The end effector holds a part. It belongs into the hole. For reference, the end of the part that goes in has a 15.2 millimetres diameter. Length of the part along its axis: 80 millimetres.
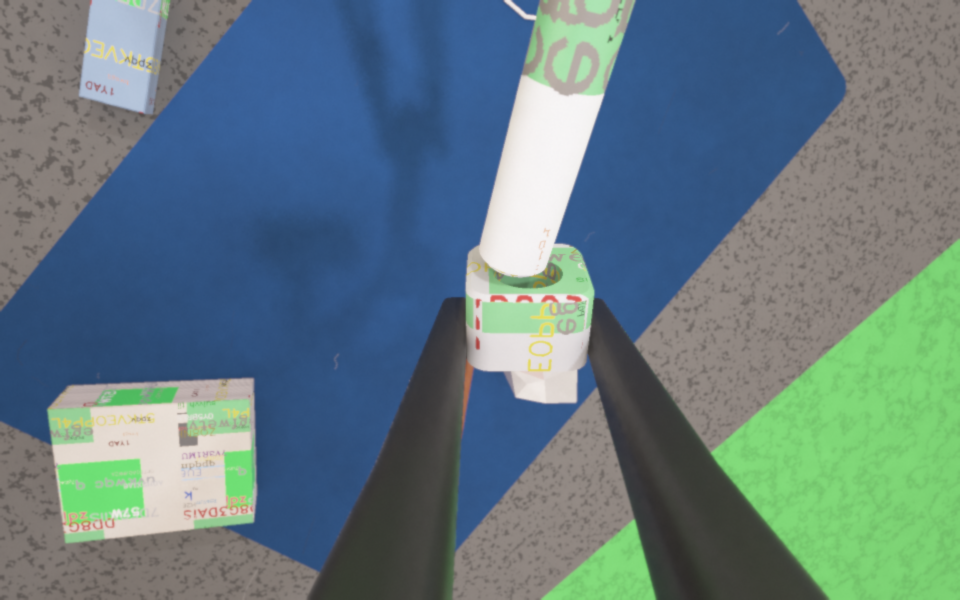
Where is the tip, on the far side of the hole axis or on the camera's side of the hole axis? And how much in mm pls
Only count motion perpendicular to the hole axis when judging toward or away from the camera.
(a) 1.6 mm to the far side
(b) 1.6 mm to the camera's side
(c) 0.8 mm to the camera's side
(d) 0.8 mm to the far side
c
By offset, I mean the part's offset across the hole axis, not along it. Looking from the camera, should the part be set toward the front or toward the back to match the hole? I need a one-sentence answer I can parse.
It should be set toward the back.
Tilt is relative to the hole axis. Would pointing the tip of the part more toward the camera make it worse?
No
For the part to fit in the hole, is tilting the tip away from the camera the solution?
No
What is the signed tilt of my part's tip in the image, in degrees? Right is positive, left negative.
-12°
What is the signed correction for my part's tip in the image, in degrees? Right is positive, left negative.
12°
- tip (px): [511, 261]
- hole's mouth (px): [527, 272]
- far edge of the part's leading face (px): [512, 247]
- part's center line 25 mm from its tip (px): [541, 156]
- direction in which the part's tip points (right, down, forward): [-0.21, 0.78, 0.59]
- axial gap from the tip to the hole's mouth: 2.9 mm
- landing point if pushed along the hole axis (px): [511, 273]
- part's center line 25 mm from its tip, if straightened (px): [514, 147]
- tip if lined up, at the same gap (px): [528, 260]
